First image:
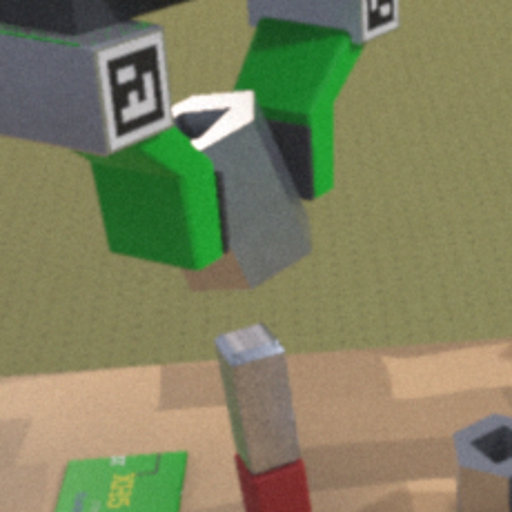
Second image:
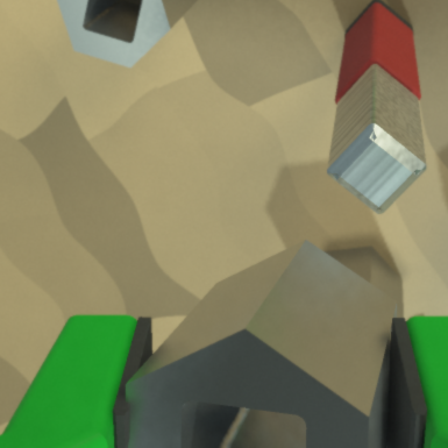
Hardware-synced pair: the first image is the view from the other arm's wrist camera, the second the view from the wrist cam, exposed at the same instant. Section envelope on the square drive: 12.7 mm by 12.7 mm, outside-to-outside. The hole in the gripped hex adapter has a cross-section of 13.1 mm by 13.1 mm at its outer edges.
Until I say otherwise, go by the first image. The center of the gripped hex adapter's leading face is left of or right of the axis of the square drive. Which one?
Right
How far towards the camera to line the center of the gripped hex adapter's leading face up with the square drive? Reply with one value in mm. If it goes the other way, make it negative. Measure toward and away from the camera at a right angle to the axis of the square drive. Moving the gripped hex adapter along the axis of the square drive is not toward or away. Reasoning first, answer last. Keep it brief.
The first image: leading end at (252, 255), square drive at (248, 338)
The second image: leading end at (303, 343), square drive at (376, 174)
Let g be the gap along the axis, d the offset away from the first image's camera, and s the offset to the right in the first image
s ≈ 3.9 mm
In the first image it looks 16.9 mm out along the axis: 0.84 g + 0.54 d = 16.9
In the second image it looks -9.6 mm across the axis (right is positive): 0.82 d + 0.57 s = -9.6
Solving: g = 29.4 mm, d = -14.4 mm
Answer: -14.4
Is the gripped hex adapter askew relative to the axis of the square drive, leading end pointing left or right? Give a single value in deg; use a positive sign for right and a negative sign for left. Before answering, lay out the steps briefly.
Leading end at (252, 255)
30 mm back along its center line: (189, 126)
If it were straight, that would be at (230, 120)
The difference has a component of 41.5 px left
At about 5.37 px/mm, that's 41.5 / 5.37 = 7.7 mm
Its back end leans asin(7.7 / 30) = 15° that way, so its leading end points right
Answer: 15
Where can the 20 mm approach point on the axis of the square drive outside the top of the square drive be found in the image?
(234, 263)
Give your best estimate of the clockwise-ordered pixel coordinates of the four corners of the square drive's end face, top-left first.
(218, 333), (261, 321), (278, 342), (233, 356)
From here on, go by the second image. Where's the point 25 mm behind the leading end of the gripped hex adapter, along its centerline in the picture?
(255, 442)
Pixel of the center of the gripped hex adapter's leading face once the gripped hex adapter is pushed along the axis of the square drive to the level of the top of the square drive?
(320, 232)
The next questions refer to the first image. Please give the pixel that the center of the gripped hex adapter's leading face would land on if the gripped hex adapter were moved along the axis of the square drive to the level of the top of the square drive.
(271, 370)
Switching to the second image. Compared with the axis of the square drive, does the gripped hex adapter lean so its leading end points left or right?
Right
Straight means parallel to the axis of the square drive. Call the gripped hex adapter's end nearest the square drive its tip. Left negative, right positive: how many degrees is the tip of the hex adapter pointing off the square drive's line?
7°
